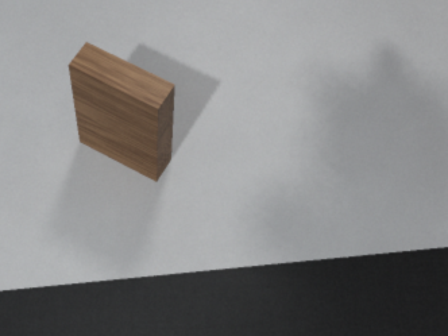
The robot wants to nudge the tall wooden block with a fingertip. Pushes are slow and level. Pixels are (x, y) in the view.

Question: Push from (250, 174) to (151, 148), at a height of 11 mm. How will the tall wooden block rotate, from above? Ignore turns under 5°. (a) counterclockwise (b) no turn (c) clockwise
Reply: b
